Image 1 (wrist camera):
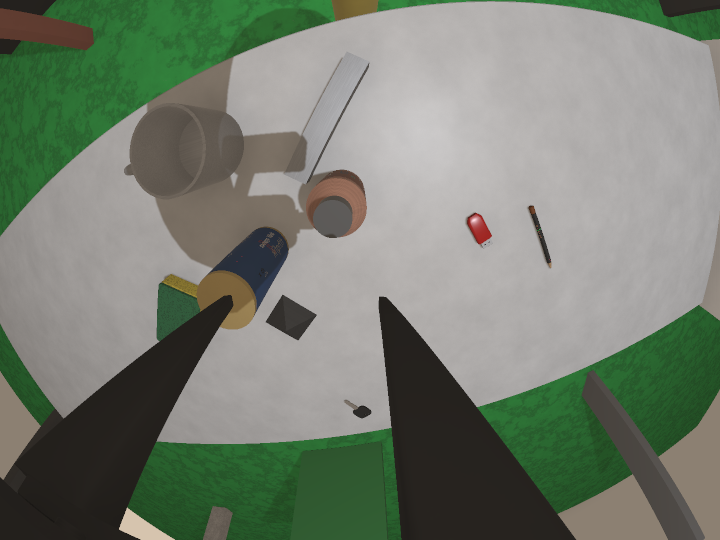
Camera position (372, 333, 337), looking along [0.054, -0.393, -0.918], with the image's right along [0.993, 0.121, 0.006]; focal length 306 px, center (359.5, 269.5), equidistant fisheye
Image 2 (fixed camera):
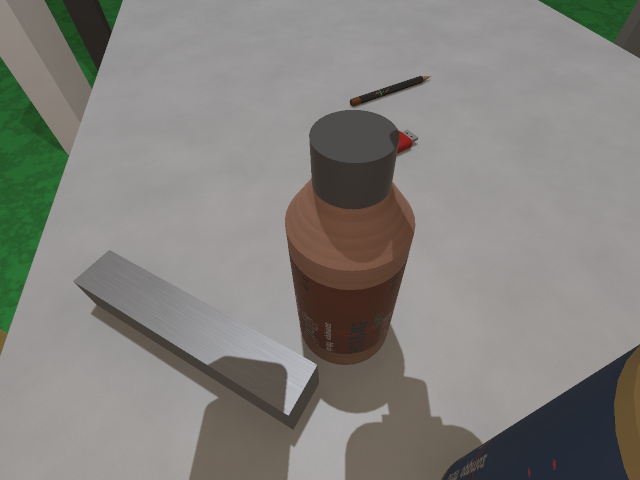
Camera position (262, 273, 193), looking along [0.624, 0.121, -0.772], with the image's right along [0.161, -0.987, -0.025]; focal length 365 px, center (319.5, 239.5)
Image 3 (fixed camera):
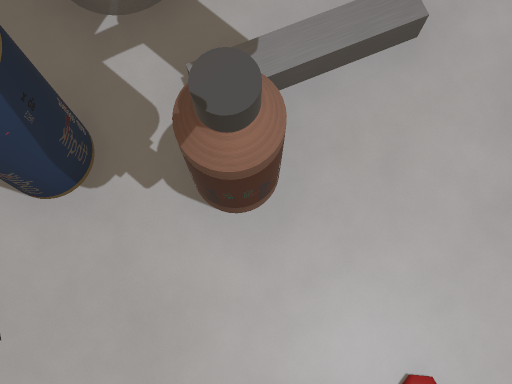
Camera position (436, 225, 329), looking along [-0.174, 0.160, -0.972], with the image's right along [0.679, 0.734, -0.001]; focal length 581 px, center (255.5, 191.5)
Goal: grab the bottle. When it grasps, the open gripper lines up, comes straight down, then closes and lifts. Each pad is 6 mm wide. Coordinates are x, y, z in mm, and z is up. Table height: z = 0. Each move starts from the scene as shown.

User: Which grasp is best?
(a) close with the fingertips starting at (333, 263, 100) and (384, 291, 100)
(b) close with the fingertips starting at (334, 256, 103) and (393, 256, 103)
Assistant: (a)
